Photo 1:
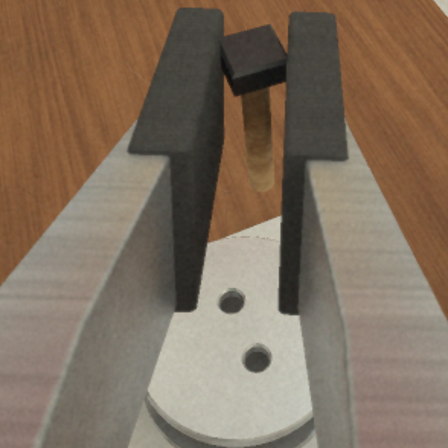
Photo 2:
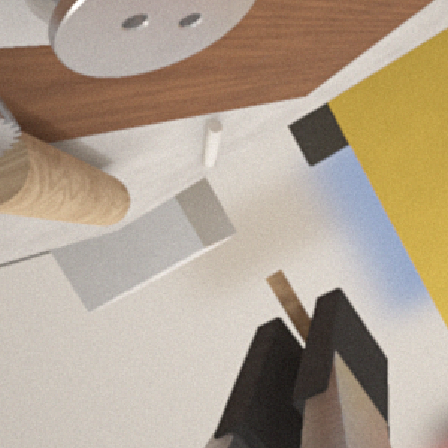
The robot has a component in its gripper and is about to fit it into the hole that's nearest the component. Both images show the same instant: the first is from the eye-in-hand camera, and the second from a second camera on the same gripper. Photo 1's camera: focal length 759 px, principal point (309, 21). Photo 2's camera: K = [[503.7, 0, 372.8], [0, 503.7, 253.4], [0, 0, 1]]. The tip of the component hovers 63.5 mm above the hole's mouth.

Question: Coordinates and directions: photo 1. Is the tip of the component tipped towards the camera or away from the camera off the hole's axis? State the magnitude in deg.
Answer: 1° away
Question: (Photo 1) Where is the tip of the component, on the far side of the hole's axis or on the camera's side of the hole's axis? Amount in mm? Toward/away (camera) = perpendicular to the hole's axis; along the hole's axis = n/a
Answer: 0.0 mm
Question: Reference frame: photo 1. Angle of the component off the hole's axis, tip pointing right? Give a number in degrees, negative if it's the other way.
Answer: 2
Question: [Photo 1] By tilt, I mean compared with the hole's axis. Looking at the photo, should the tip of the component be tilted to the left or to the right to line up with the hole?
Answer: To the left.
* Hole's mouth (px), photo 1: (256, 357)
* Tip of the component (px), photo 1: (261, 181)
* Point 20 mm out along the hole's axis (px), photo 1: (256, 312)
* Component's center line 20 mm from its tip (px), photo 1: (256, 103)
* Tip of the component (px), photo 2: (273, 273)
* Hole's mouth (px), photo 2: (136, 23)
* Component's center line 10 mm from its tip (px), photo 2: (294, 309)
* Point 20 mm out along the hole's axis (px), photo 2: (182, 105)
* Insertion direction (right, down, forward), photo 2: [-0.47, -0.87, -0.12]
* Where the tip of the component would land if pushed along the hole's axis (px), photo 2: (132, 26)
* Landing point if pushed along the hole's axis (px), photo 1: (262, 357)
